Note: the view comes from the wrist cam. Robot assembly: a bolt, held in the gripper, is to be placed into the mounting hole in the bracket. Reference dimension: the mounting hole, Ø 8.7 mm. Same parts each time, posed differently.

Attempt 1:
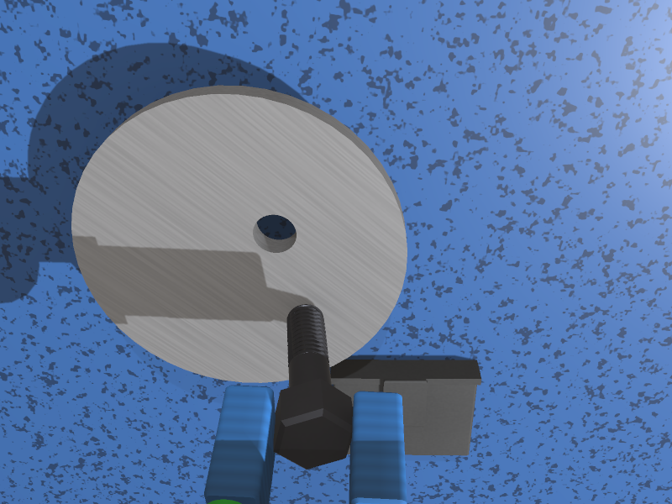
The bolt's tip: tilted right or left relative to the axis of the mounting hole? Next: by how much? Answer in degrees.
7° left

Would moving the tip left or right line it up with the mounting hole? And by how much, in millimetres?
9.2 mm left

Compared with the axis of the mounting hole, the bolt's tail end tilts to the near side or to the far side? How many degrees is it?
2° to the near side

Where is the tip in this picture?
(305, 318)

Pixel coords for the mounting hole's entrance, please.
(274, 234)

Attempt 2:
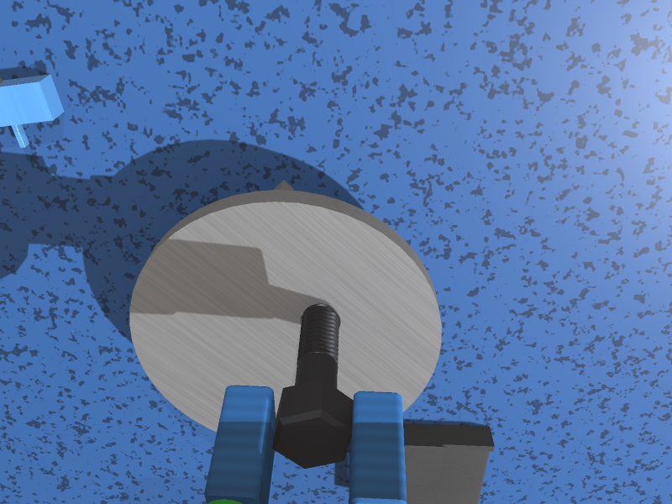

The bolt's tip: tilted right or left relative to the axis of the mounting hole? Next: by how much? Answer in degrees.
0°

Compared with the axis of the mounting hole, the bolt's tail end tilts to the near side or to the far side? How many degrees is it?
0°

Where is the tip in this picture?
(320, 317)

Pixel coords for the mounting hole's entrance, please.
(320, 321)

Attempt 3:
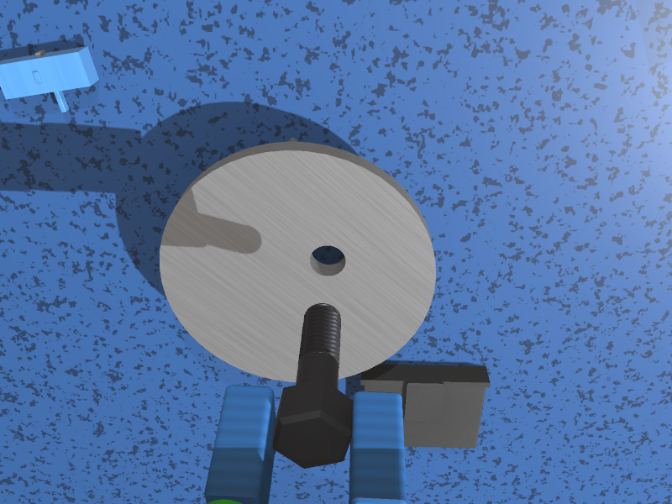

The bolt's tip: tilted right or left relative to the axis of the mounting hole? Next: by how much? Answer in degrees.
0°

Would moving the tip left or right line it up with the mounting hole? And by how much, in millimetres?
0.0 mm

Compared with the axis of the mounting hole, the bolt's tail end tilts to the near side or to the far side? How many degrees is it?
0°

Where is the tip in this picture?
(322, 317)

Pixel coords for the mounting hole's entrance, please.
(327, 261)

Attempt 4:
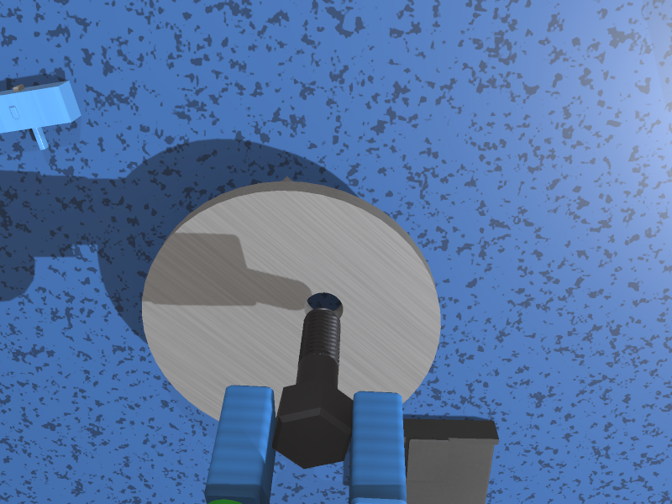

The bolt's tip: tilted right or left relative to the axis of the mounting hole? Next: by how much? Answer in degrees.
0°

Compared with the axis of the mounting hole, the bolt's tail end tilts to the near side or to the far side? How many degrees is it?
1° to the far side

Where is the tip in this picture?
(322, 322)

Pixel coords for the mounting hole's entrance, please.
(323, 309)
